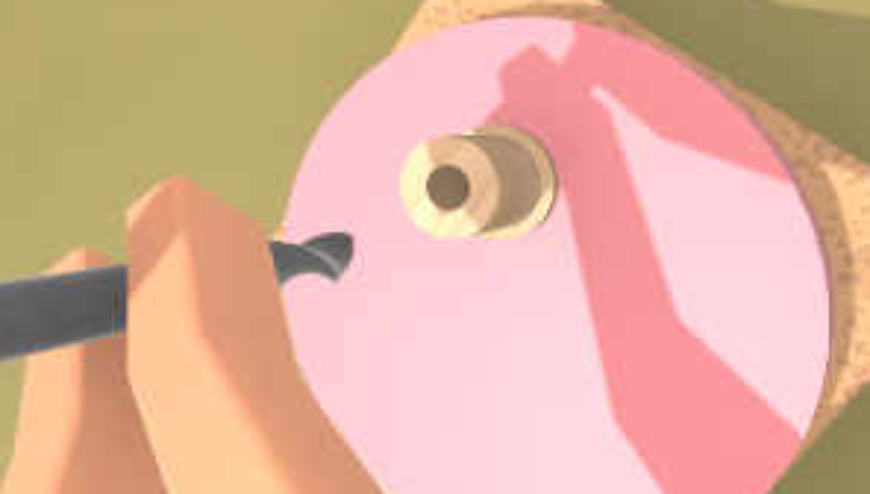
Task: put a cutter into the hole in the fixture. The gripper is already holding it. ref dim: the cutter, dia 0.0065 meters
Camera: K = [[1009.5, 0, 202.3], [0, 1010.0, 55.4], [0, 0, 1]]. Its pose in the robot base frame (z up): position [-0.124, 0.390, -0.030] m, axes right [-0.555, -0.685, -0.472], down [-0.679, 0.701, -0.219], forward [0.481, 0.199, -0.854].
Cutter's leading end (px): (342, 255)
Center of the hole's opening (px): (447, 187)
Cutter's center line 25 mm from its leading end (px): (242, 274)
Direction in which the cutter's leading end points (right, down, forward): [0.57, 0.07, 0.82]
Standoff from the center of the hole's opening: 25.2 mm
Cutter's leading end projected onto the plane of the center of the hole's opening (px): (417, 239)

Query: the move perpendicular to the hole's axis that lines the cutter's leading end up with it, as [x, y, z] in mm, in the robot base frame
[2.3, -9.1, 1.8]

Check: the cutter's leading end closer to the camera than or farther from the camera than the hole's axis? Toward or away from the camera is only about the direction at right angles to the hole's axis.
Farther

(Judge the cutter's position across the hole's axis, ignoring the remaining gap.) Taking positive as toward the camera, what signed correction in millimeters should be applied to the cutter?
+6.5 mm

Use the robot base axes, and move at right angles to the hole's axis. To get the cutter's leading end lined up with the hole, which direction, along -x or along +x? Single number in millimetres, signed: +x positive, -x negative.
2.3

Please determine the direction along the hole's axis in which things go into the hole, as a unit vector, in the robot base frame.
[0.03, -0.19, -0.98]

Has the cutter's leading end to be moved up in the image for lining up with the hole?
Yes

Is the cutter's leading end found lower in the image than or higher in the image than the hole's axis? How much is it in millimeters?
6.9 mm lower

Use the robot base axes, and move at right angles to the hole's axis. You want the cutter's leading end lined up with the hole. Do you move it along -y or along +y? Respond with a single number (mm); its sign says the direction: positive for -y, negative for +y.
9.1
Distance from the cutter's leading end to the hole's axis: 9.5 mm
